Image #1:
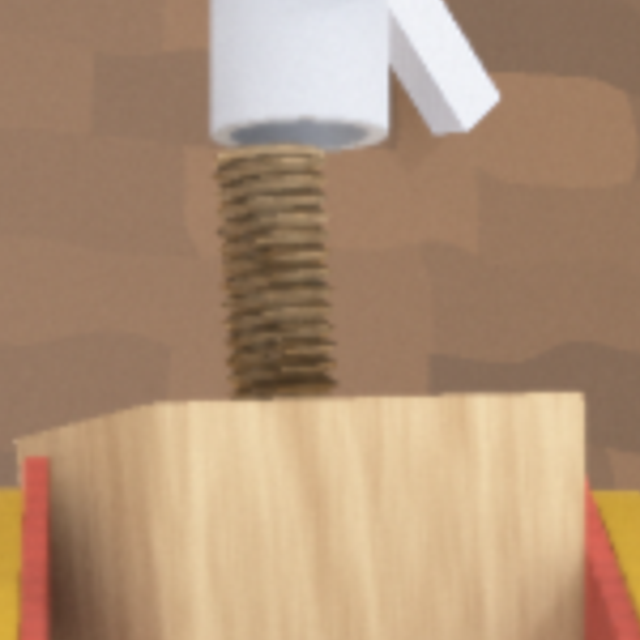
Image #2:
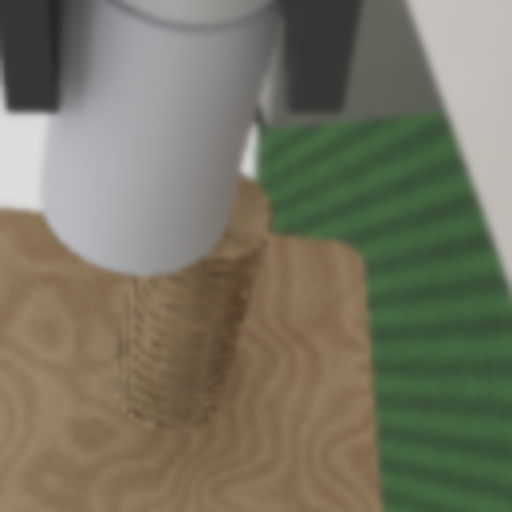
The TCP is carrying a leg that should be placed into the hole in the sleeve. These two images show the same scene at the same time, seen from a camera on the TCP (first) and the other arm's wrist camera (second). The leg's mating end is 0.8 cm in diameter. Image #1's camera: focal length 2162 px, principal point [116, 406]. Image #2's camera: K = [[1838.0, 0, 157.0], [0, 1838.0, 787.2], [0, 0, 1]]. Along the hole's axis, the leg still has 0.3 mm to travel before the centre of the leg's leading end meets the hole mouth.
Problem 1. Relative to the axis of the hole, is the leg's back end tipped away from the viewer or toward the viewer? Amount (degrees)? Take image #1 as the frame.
Away, 1°
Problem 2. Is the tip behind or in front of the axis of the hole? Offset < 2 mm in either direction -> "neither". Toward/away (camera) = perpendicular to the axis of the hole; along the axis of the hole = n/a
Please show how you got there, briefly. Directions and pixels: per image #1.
Image #1: tip at [268, 154], hole at [299, 135]
Image #2: tip at [212, 205], hole at [134, 196]
Let g be the gap along the axis, d the offset away from image #1's camera, and s the offset to the right in image #1
s ≈ -2.1 mm
In image #1 it looks 1.2 mm out along the axis: 0.98 g + 0.21 d = 1.2
In image #2 it looks 4.8 mm across the axis (right is positive): 0.96 d - 0.26 s = 4.8
Solving: g = 0.3 mm, d = 4.4 mm
Final answer: Behind
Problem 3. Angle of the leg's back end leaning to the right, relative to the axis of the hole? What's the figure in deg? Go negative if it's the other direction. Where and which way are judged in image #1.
3
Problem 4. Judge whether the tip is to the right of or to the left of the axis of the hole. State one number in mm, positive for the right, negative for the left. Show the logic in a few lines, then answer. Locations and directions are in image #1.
Tip at [268, 154], hole at [299, 135]
Gap along the axis ≈ 0.3 mm
Pushed straight in, it lands at [268, 149]
Its miss has a component of 31.1 px to the left
Scale that way ≈ 14.76 px/mm
Offset = 31.1 / 14.76 = 2.1 mm
Final answer: -2.1
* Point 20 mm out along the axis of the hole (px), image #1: [301, 433]
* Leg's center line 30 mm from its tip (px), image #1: [294, 590]
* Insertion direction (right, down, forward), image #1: [0.00, -1.00, 0.08]
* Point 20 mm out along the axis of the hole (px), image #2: [97, 384]
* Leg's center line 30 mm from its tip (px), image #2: [141, 483]
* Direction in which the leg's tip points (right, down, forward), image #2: [0.15, -0.43, -0.89]
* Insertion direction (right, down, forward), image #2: [0.14, -0.38, -0.91]
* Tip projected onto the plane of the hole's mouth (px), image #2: [213, 201]
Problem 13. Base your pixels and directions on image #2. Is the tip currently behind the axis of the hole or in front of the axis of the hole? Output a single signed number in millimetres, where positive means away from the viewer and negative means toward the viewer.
1.0
